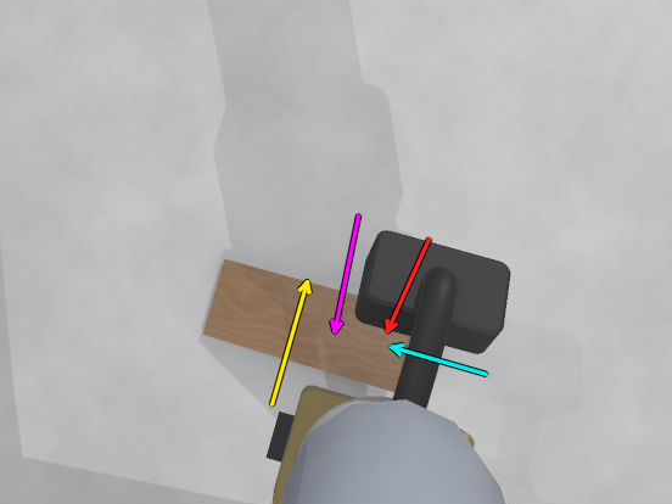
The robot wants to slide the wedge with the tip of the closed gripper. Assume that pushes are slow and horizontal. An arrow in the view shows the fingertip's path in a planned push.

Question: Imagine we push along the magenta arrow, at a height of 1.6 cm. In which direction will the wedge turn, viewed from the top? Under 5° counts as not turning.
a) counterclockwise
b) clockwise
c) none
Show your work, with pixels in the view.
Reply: The push goes from (358, 215) to (334, 331).
In the view, it goes mostly down.
The center of mass is at (333, 331).
The push's line passes through the center of mass.
Pushing down, through the center of mass, slides it with almost no turn.
Answer: c
